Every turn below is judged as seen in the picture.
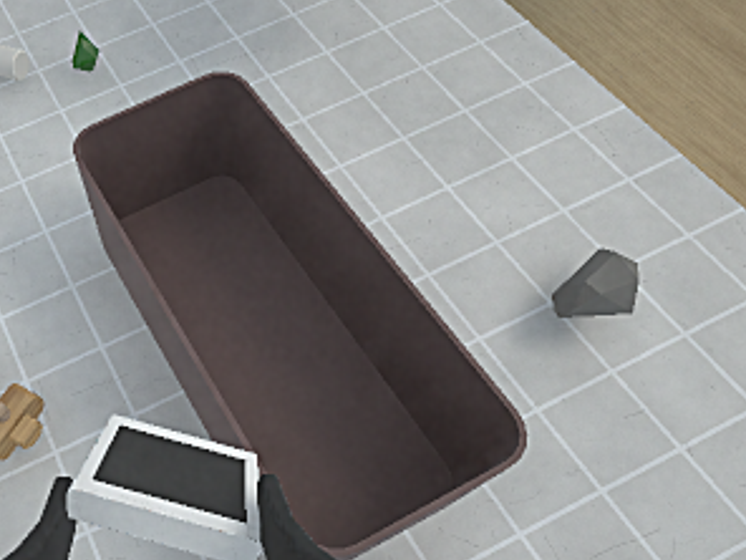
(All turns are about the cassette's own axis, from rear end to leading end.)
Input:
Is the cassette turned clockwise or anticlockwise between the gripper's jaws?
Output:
clockwise
